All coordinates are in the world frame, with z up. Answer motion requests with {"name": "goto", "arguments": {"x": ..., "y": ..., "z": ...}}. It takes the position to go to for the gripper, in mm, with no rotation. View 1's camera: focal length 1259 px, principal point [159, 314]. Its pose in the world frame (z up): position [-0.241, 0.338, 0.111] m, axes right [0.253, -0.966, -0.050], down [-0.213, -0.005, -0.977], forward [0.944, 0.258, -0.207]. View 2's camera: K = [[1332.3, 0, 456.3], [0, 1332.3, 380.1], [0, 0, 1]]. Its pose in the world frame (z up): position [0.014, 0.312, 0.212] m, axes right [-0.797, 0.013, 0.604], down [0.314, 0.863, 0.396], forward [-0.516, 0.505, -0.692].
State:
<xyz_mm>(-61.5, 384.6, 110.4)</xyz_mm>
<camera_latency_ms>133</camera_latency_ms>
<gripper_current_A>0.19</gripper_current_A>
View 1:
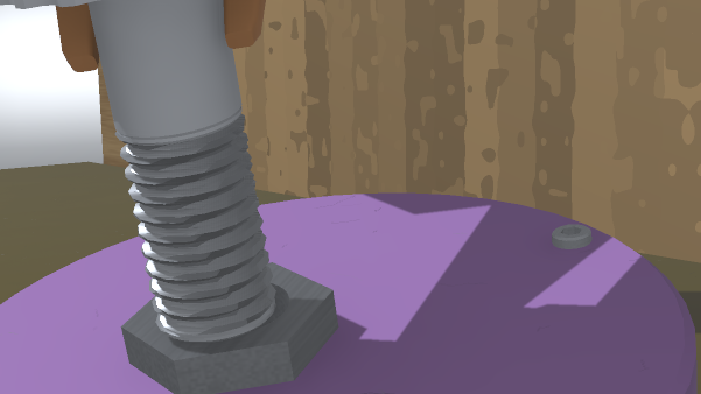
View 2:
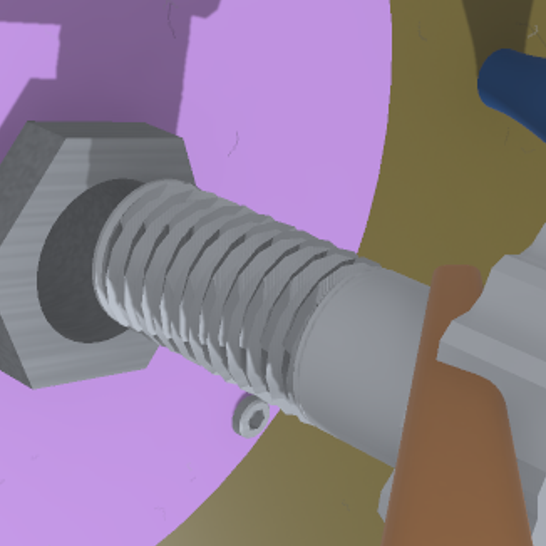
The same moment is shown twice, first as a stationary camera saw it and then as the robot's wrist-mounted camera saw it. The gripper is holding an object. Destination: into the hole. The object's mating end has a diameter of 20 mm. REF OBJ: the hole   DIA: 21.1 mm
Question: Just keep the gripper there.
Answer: {"name": "goto", "arguments": {"x": -61.5, "y": 384.6, "z": 110.4}}
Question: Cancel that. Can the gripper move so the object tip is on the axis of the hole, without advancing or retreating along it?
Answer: {"name": "goto", "arguments": {"x": -56.2, "y": 384.4, "z": 111.8}}
